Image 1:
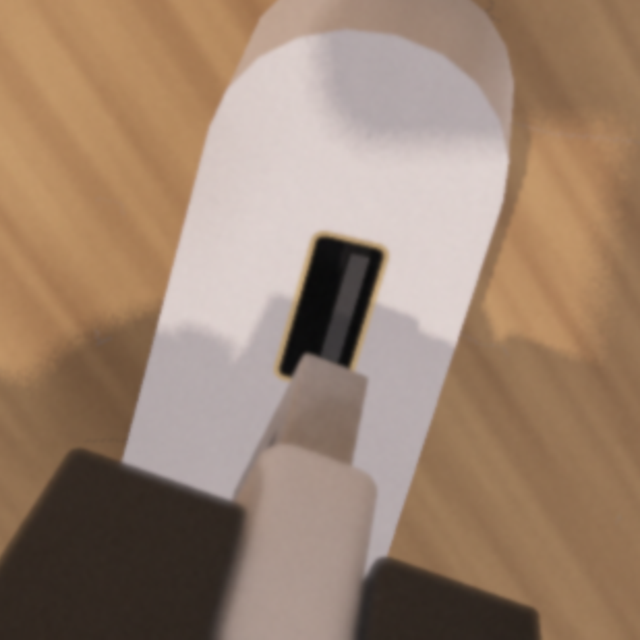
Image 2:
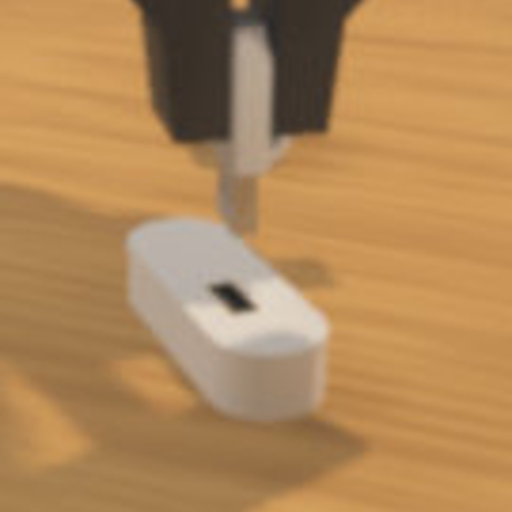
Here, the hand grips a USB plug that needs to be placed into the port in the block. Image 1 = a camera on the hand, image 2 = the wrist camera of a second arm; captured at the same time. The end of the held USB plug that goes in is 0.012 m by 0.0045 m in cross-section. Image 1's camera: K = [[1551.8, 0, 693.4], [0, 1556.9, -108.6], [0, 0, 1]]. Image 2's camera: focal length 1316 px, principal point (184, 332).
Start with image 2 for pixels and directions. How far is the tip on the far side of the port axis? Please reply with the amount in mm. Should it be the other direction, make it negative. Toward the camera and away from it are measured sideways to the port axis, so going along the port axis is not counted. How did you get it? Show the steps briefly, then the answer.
Image 2: tip at (236, 223), port at (232, 297)
Image 1: tip at (301, 433), port at (331, 312)
Let g be the gap along the axis, d the offset away from image 2's camera, and s the offset to the right in image 2
s ≈ 0.5 mm
In image 2 it looks 13.4 mm out along the axis: 0.89 g + 0.45 d = 13.4
In image 1 it looks 7.8 mm out along the axis: 0.56 g + 0.74 d - 0.37 s = 7.8
Solving: g = 15.6 mm, d = -1.0 mm
=> -1.0
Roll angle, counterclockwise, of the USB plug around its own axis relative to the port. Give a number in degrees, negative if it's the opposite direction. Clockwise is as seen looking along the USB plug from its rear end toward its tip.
-9
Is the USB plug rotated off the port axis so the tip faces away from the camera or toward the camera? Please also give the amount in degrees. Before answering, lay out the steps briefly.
If it were straight, the USB plug would be seen about 67° from end-on
It's seen about 67° from end-on
Its rear end leans 67 - 67 = 0°
=> 0 degrees
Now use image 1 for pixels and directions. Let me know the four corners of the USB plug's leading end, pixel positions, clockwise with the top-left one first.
(305, 350), (370, 375), (296, 513), (233, 491)
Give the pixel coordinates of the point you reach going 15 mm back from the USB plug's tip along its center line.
(259, 605)
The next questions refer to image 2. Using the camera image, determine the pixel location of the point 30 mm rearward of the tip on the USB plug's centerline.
(239, 58)
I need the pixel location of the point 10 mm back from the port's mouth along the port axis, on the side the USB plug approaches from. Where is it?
(233, 248)
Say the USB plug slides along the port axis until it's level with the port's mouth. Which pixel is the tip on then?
(235, 300)
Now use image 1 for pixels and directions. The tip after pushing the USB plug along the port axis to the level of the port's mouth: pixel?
(333, 300)
